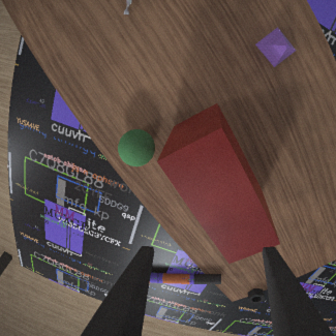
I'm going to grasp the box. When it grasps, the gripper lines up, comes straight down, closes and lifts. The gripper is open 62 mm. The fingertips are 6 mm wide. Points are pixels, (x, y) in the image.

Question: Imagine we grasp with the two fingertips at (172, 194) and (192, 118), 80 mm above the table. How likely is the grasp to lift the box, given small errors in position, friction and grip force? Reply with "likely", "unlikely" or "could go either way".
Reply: unlikely
